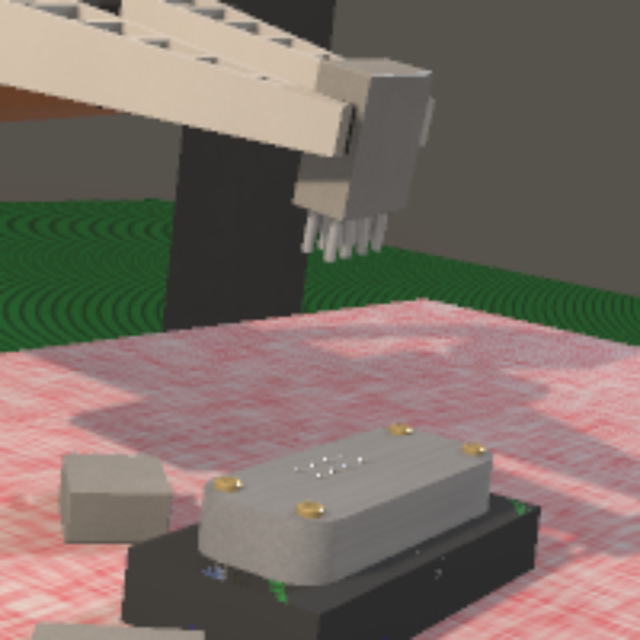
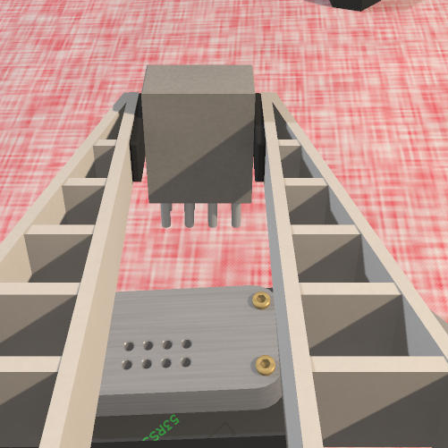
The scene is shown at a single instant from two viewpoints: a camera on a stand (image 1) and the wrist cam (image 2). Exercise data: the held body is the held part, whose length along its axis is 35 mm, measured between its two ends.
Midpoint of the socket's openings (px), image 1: [333, 465]
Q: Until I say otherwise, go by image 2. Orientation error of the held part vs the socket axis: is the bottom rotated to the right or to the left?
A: Left
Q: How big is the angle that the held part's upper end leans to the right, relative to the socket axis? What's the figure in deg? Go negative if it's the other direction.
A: 6
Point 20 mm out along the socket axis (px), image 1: [344, 367]
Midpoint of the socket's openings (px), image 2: [157, 353]
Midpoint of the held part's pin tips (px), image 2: [201, 216]
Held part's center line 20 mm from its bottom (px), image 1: [362, 147]
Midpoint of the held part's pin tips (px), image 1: [341, 250]
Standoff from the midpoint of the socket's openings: 46 mm
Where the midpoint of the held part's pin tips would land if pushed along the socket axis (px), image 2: [217, 327]
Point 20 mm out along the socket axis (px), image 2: [145, 311]
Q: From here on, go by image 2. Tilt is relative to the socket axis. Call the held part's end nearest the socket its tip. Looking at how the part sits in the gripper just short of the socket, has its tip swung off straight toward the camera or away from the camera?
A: Its tip has swung 7° toward the camera.
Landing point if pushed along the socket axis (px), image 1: [315, 489]
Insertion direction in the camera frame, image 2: [0.08, 0.76, 0.64]
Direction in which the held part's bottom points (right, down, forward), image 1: [-0.20, 0.96, 0.19]
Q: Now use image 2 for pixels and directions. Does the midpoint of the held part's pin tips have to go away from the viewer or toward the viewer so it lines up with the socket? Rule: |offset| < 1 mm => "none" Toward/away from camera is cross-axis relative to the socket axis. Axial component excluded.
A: Toward
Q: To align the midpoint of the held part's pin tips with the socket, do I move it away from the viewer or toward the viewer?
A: Toward
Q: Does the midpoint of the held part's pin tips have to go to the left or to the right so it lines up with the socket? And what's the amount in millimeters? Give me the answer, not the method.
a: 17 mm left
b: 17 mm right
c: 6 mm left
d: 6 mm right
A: a
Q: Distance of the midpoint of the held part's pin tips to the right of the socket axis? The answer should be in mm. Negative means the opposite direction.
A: 17
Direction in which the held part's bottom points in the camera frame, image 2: [0.00, 0.85, 0.52]
